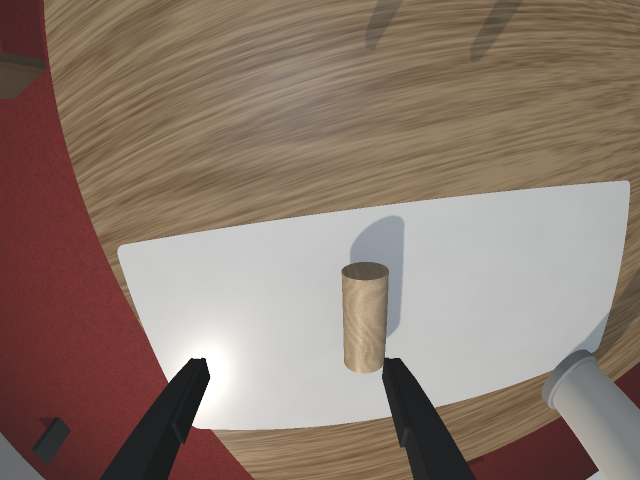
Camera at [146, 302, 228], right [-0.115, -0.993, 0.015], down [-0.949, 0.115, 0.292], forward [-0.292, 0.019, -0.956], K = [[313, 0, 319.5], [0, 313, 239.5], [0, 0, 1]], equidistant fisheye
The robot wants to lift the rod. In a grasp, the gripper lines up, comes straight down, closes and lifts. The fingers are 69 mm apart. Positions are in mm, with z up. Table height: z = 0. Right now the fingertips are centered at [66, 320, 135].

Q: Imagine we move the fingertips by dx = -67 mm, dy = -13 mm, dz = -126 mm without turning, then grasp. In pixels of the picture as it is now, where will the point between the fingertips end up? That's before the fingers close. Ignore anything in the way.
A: [330, 331]

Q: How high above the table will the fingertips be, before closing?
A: 9 mm

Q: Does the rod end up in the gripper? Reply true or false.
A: false
